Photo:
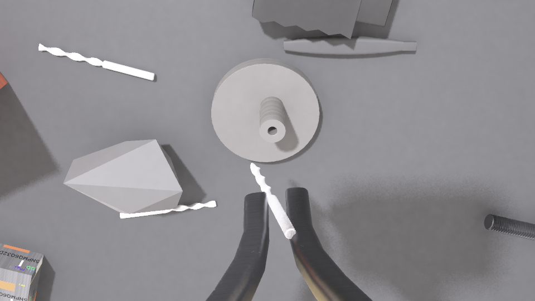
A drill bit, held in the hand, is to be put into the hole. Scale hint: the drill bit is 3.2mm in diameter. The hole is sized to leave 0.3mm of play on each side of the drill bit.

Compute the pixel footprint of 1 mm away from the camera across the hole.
2.3

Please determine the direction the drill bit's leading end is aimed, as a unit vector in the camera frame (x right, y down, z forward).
[-0.23, -0.36, 0.91]

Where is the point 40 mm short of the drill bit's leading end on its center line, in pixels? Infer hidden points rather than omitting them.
(283, 219)

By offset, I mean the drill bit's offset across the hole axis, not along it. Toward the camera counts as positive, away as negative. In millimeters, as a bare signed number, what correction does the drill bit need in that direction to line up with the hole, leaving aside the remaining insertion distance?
1

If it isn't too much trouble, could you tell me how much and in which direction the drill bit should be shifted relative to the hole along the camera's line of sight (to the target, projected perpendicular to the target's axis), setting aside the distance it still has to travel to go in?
1 mm toward the camera

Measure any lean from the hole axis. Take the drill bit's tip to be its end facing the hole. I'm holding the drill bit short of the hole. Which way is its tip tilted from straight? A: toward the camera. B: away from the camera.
B

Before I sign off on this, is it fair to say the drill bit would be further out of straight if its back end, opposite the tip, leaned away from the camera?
No

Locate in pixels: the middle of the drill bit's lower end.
(253, 166)

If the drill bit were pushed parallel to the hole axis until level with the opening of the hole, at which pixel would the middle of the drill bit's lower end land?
(254, 134)

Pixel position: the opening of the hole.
(272, 131)

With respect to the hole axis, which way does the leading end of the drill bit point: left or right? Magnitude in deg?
left, 13 degrees

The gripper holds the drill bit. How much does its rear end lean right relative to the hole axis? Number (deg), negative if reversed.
13

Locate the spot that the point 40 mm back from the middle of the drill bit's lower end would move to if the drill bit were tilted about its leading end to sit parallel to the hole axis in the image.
(251, 237)
